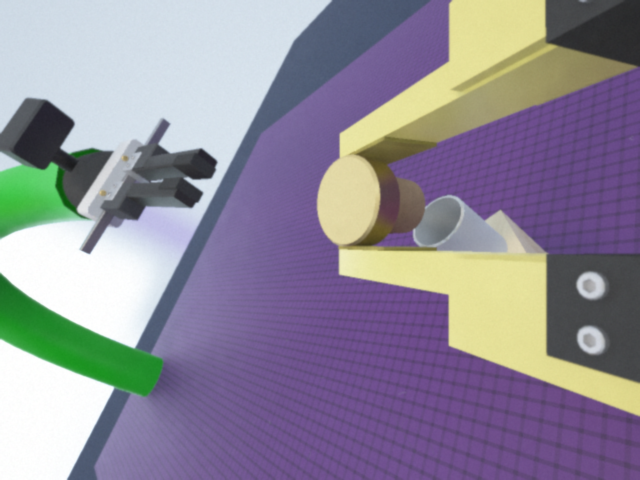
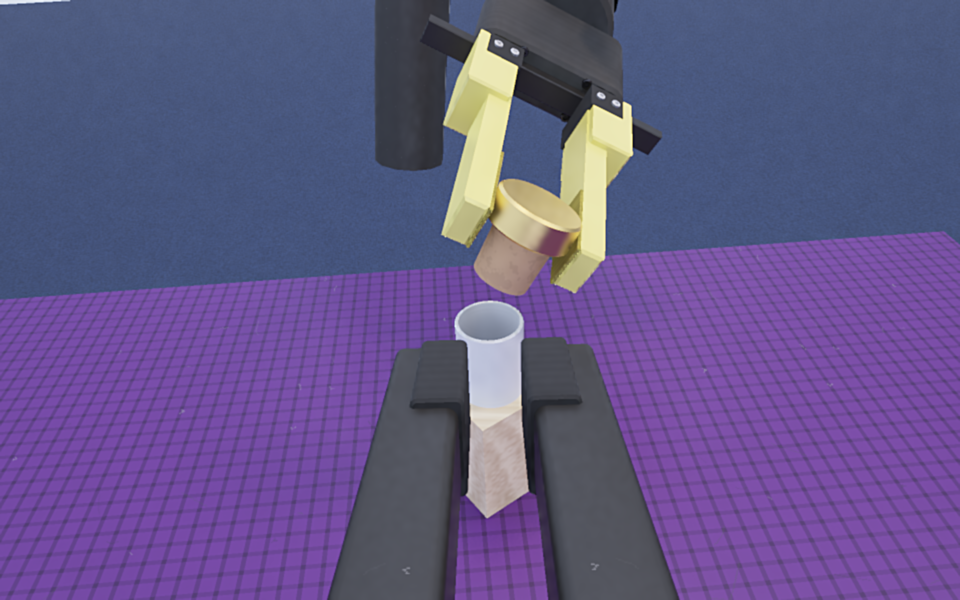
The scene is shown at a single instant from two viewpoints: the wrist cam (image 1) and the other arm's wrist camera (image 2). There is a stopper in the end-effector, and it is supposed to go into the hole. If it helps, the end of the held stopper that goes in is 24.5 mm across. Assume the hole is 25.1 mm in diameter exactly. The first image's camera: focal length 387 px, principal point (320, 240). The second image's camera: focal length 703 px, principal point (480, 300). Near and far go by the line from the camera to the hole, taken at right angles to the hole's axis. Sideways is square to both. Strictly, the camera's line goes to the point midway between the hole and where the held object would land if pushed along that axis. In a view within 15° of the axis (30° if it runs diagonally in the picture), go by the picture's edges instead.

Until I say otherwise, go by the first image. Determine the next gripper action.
Swing the stopper's back end 20 degrees toward the top of the picture and 21 degrees to the far side, pivoting on its leading end. Move the stopper 4.1 mm toward the top of the picture and 2.9 mm to the far side. Then push it straight in.
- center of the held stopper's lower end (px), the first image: (403, 206)
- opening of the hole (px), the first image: (436, 221)
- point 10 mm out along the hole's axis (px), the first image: (422, 209)
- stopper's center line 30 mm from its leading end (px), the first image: (351, 201)
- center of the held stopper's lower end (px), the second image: (500, 277)
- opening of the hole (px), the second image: (489, 320)
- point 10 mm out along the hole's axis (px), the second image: (488, 300)
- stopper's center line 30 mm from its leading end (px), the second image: (537, 211)
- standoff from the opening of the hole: 21.1 mm
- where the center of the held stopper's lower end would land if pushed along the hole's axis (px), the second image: (501, 320)
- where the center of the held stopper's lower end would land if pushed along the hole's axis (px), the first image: (433, 230)
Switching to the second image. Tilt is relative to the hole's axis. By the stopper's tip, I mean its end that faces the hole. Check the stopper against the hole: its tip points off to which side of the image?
Left
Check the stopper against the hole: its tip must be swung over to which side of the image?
Right
